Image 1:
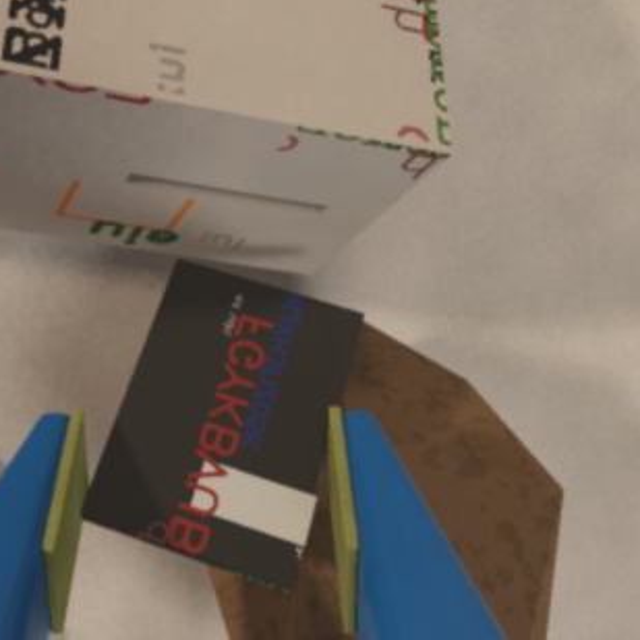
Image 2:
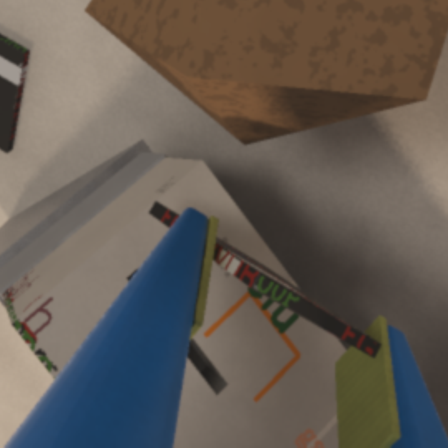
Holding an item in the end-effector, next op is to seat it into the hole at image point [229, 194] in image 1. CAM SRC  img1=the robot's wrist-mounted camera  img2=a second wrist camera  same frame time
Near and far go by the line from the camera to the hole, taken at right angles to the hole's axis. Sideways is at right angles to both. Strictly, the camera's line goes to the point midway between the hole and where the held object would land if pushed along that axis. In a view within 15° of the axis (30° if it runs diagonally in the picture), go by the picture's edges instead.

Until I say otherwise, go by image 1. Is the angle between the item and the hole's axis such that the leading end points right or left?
Right

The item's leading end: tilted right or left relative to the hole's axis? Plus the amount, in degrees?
17° right

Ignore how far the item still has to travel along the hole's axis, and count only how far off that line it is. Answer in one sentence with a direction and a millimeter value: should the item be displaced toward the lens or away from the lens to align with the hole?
It should be displaced 14.3 mm toward the lens.

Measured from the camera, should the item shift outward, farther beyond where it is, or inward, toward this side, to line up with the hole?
Inward

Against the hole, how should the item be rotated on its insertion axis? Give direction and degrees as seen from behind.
Clockwise 21°

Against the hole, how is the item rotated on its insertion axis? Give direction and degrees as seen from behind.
Anticlockwise 21°

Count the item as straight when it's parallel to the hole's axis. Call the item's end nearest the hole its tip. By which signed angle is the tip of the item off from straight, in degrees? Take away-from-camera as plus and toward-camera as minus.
+5°
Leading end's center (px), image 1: (269, 288)
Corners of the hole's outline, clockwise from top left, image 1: (130, 173), (330, 206), (322, 214), (124, 182)
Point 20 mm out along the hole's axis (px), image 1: (226, 368)
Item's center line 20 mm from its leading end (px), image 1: (218, 445)
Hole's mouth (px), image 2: (177, 331)
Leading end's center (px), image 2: (207, 239)
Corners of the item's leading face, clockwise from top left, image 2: (155, 200), (263, 264), (256, 276), (147, 212)
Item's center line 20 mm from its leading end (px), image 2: (272, 284)
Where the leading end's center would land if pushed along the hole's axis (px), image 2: (198, 235)
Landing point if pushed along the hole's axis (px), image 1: (269, 243)
